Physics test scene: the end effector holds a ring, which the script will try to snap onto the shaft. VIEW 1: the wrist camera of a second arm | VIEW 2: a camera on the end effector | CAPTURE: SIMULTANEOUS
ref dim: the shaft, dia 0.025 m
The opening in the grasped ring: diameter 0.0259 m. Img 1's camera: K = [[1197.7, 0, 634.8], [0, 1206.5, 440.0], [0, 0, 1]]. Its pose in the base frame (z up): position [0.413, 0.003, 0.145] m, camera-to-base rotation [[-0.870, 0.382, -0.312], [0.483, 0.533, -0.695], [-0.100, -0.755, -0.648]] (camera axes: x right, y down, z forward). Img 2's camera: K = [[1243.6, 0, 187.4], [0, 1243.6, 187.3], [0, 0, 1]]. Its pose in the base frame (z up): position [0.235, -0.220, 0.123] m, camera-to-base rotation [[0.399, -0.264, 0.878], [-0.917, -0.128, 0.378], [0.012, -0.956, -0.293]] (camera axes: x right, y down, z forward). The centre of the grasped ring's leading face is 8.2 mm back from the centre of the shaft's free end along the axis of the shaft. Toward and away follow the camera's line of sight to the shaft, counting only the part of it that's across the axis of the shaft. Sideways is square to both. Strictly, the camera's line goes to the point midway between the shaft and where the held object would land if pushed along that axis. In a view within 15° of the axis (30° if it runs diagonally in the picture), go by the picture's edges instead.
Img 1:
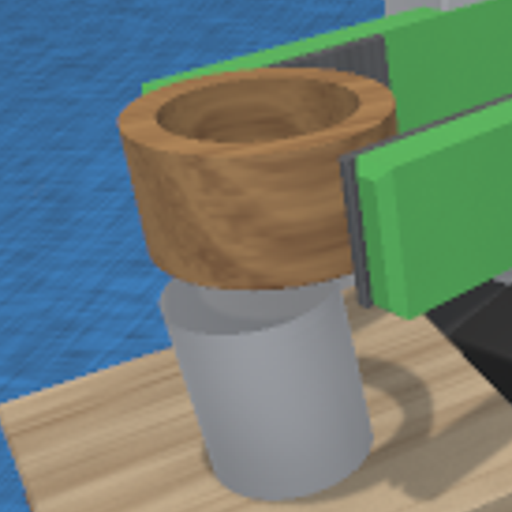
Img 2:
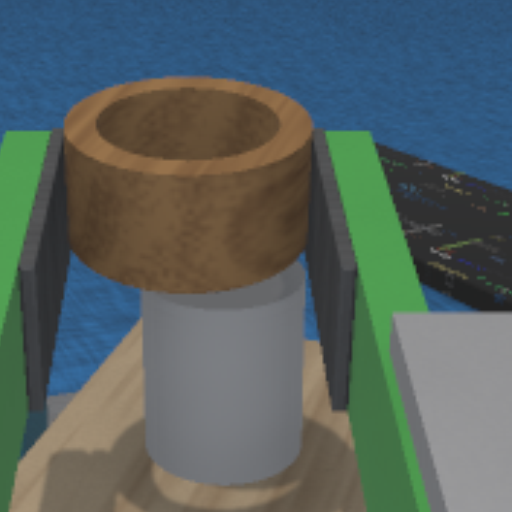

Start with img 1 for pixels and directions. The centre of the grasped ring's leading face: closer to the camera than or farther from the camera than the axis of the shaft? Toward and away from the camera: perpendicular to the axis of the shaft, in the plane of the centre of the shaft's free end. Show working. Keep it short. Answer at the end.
Img 1: leading end at (281, 234), shaft at (249, 286)
Img 2: leading end at (187, 233), shaft at (222, 273)
Let g be the gap along the axis, d the offset away from img 1's camera, and s the offset to the right in img 1
s ≈ 5.9 mm
In img 1 it looks 6.0 mm out along the axis: 0.88 g + 0.48 d - 0.01 s = 6.0
In img 2 it looks -5.1 mm across the axis (right is positive): 0.86 d - 0.51 s = -5.1
Solving: g = 8.2 mm, d = -2.4 mm
Answer: Closer

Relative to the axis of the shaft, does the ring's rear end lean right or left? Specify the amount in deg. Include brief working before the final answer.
Leading end at (281, 234)
10 mm back along its center line: (269, 165)
If it were straight, that would be at (264, 167)
The difference has a component of 5.4 px right
At about 7.7 px/mm, that's 5.4 / 7.7 = 0.7 mm
Its rear end leans asin(0.7 / 10) = 4° that way, so its leading end points left
Answer: Right, 4°

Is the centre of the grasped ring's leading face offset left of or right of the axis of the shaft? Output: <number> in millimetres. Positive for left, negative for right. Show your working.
Leading end at (281, 234), shaft at (249, 286)
Gap along the axis ≈ 8.2 mm
Pushed straight on, it lands at (293, 285)
Its miss has a component of 42.9 px right
Scale that way ≈ 7.22 px/mm
Offset = 42.9 / 7.22 = 5.9 mm
Answer: -5.9

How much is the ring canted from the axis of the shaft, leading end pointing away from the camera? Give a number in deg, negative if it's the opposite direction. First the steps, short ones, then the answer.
Leading end at (281, 234)
10 mm back along its center line: (269, 165)
If it were straight, that would be at (264, 167)
The difference has a component of 1.8 px farther from the camera
At about 3.15 px/mm, that's 1.8 / 3.15 = 0.6 mm
Its rear end leans asin(0.6 / 10) = 3° that way, so its leading end points closer to the camera
Answer: -3
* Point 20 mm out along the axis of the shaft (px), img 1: (213, 156)
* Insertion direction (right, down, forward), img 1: [0.04, 0.78, 0.62]
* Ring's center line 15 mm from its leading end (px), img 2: (187, 139)
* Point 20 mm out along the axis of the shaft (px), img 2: (222, 148)
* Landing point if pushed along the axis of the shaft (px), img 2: (188, 284)

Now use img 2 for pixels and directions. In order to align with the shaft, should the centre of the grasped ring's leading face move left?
No

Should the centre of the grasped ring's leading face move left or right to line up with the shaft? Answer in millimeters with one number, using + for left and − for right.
-5.2
